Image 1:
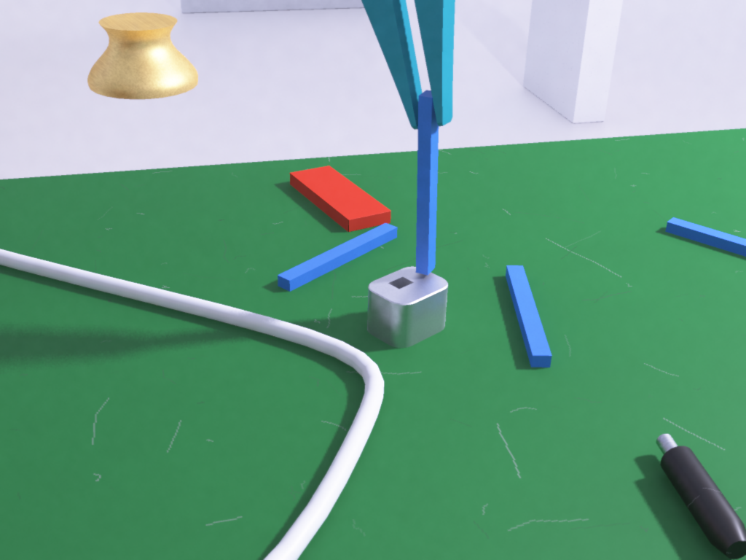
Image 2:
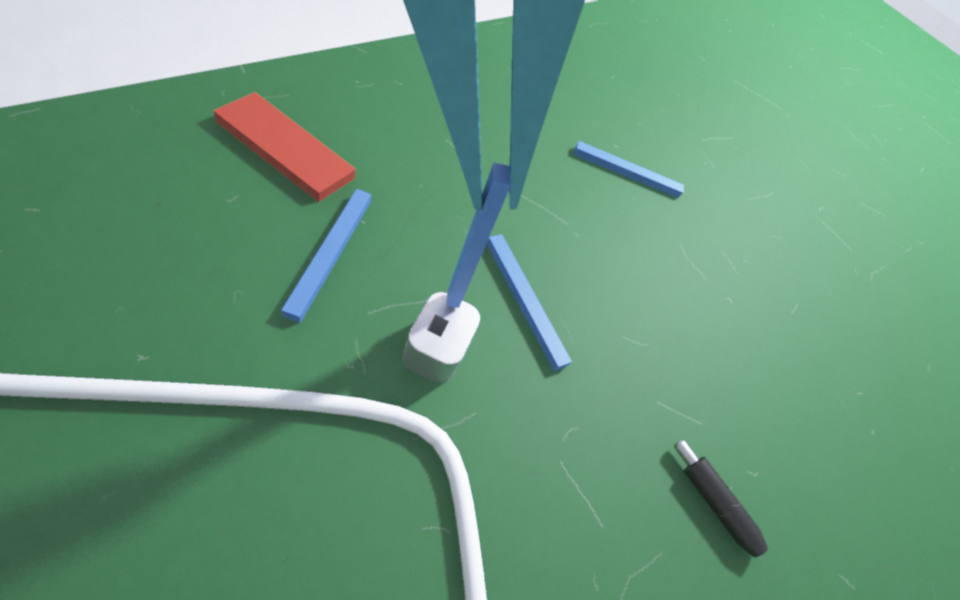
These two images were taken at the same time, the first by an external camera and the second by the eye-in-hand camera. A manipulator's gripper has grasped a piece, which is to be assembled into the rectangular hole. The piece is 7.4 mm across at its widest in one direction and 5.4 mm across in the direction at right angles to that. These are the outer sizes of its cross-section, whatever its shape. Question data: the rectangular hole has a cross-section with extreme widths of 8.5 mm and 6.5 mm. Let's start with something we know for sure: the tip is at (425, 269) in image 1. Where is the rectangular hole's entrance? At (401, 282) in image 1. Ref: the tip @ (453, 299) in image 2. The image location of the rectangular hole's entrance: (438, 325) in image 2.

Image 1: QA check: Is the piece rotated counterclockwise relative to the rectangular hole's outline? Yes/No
Yes
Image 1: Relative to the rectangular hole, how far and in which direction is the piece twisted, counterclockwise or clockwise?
It's twisted 21° counterclockwise.
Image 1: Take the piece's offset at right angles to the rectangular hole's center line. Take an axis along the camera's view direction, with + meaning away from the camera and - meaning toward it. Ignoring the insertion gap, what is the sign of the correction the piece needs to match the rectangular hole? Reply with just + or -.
-
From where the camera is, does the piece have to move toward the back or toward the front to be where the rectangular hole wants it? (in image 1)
front
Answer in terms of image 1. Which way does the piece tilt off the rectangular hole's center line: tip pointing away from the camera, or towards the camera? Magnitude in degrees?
Away, 1°
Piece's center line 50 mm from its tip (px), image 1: (427, 156)
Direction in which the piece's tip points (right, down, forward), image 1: [0.01, 0.86, 0.50]
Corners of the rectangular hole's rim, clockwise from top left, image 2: (435, 314), (449, 321), (441, 337), (426, 330)
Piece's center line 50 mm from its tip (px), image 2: (481, 226)
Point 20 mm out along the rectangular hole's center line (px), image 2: (448, 300)
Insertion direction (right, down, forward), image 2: [-0.28, 0.51, 0.81]
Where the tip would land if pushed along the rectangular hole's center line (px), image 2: (452, 301)
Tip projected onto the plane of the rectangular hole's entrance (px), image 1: (425, 272)
